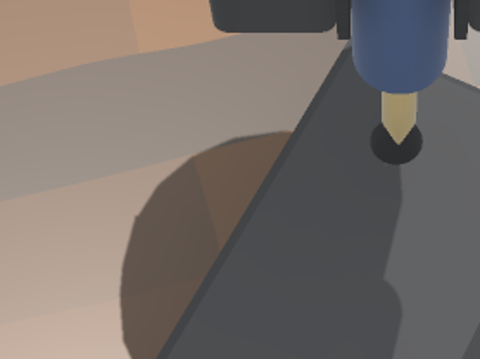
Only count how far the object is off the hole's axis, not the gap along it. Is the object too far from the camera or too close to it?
Too close to the camera, by 0.7 mm.
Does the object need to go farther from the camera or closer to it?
Farther from the camera, by 0.7 mm.
